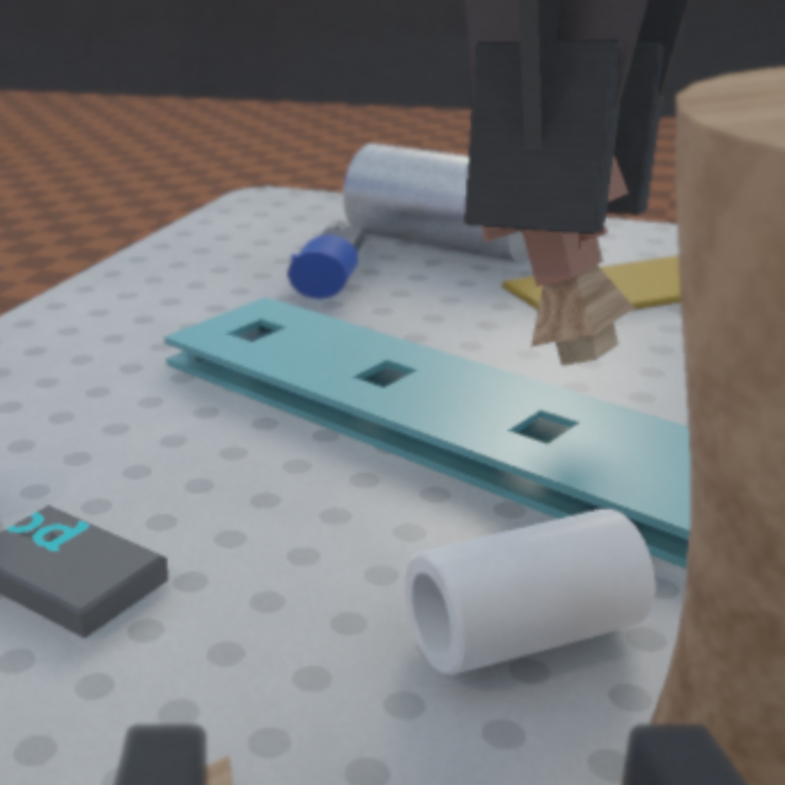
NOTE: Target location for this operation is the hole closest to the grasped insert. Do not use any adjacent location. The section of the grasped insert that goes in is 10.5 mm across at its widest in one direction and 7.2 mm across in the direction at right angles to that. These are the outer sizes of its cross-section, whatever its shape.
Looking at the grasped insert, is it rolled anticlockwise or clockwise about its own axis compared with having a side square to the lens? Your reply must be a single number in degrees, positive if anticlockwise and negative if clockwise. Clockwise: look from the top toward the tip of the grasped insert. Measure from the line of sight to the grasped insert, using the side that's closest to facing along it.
-26
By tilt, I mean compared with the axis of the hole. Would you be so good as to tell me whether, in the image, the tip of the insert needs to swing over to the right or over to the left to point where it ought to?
It needs to swing 21° over to the left.
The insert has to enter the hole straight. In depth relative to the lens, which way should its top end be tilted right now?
Toward the lens
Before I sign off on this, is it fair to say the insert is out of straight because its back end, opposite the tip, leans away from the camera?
Yes
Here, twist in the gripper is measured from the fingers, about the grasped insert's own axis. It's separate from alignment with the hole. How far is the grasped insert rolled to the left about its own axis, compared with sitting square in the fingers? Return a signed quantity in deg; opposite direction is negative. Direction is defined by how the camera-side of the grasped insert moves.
+7
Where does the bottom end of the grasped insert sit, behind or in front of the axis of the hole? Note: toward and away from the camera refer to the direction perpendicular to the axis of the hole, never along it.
Behind
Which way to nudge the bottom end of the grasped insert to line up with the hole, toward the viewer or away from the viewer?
Toward
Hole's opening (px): [543, 426]
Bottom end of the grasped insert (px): [590, 356]
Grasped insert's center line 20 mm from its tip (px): [564, 251]
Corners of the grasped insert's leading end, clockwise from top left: [562, 366], [584, 352], [617, 345], [596, 360]
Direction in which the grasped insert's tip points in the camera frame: [0.31, 0.92, 0.25]
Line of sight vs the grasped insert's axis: 80°
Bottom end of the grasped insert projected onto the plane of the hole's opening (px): [581, 418]
